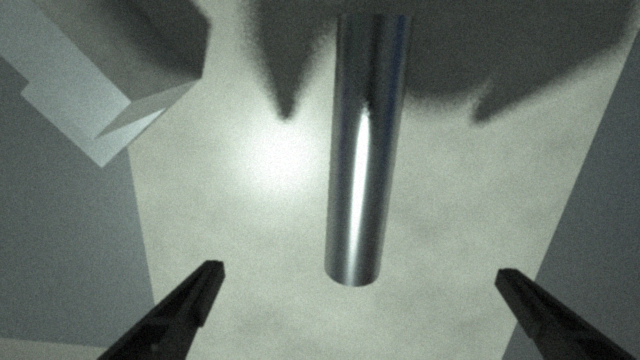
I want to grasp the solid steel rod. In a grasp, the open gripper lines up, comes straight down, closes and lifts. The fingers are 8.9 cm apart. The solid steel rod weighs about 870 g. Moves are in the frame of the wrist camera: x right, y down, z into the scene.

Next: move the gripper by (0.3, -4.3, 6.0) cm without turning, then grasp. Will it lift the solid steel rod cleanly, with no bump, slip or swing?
Yes.

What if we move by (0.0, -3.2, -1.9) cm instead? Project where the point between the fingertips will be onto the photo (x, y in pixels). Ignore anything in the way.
(366, 172)

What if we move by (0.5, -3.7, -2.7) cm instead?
(392, 152)

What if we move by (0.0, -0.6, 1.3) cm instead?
(354, 247)

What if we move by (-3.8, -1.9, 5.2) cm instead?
(267, 203)

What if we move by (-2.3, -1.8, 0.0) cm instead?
(288, 217)

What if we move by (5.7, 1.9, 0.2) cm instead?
(528, 327)

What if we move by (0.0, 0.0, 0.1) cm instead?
(358, 270)

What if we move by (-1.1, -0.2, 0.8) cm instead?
(323, 259)
